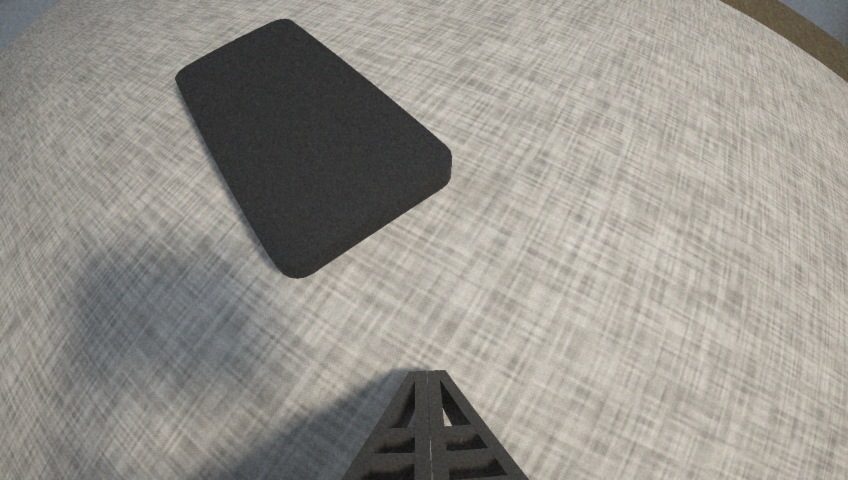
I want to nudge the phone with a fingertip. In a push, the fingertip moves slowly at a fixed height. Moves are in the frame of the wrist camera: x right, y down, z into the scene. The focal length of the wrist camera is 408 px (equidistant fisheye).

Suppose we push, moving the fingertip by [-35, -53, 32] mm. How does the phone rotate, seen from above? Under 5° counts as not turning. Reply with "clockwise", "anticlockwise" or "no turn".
no turn

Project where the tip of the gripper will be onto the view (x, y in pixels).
[318, 182]

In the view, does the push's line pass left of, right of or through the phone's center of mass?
Through it
